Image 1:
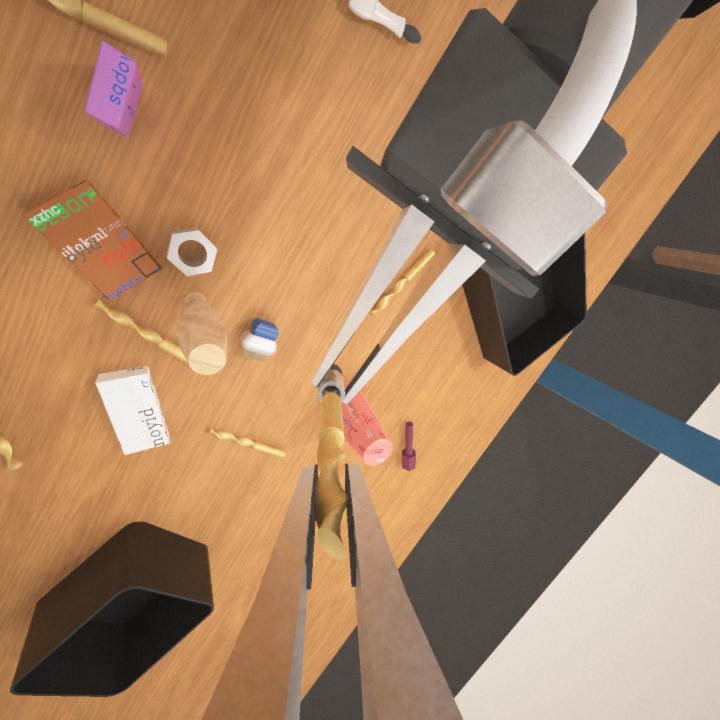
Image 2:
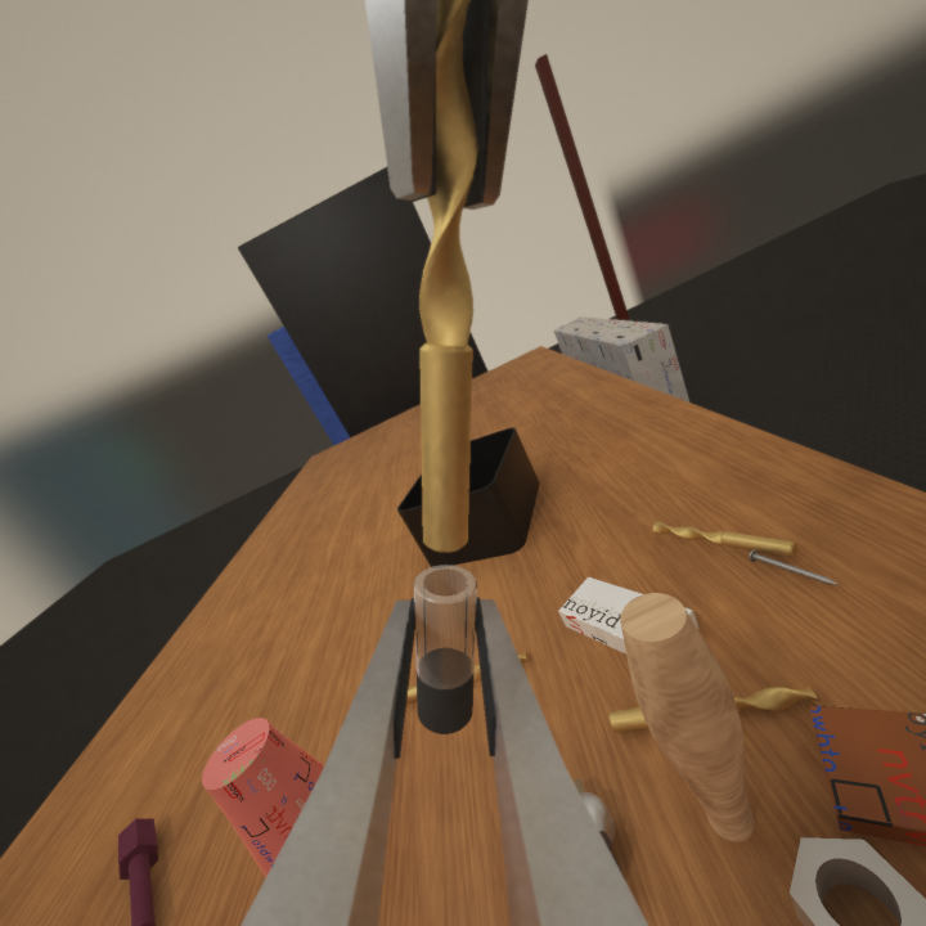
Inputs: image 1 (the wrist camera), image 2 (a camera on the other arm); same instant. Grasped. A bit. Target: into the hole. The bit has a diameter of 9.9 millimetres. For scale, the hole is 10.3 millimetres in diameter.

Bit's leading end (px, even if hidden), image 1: (331, 401)
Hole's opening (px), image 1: (331, 394)
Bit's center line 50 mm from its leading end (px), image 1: (331, 449)
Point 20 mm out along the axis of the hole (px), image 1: (331, 408)
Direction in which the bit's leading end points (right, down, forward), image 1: [-0.08, -0.22, 0.97]
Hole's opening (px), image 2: (445, 581)
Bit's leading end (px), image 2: (445, 542)
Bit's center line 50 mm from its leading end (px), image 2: (446, 303)
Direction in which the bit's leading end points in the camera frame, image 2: [-0.02, 0.93, 0.36]
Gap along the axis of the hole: 10.3 mm
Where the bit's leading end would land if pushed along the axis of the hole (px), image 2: (445, 581)
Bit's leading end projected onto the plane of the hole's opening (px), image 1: (331, 394)
